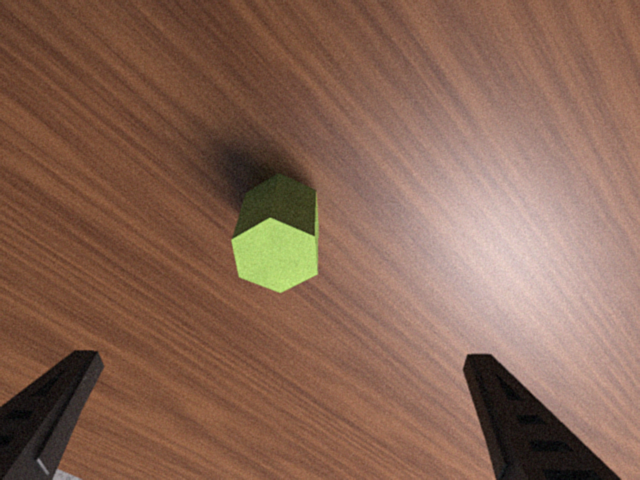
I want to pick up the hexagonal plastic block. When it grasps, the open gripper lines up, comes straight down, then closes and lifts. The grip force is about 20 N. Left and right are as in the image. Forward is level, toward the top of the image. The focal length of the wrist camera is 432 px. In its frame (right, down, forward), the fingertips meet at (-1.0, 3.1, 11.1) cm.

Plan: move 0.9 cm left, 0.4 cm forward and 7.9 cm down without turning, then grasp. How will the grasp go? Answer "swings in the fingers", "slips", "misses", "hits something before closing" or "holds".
slips

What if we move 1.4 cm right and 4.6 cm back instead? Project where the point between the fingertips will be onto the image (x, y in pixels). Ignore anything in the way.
(333, 456)

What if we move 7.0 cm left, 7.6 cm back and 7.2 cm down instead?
(160, 343)

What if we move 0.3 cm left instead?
(271, 359)
